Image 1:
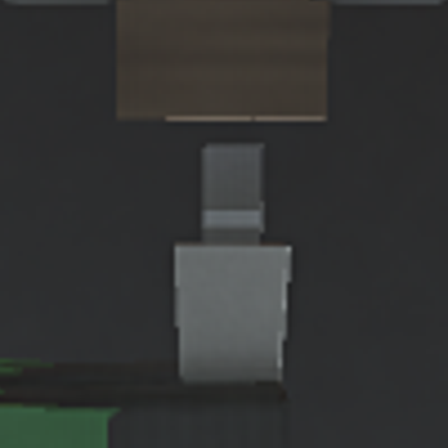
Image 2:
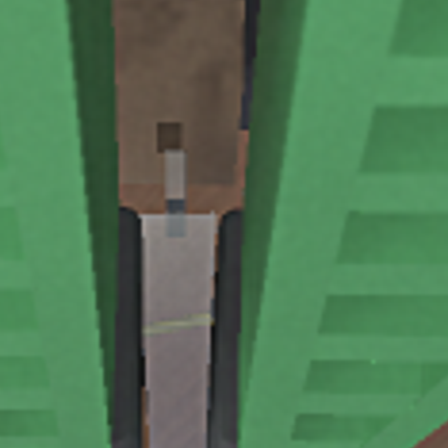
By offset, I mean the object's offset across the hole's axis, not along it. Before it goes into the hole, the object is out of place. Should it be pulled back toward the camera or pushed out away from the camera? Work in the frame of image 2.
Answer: Pulled back
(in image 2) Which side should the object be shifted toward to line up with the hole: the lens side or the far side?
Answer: the lens side
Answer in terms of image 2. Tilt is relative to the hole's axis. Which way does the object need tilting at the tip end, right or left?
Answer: Right
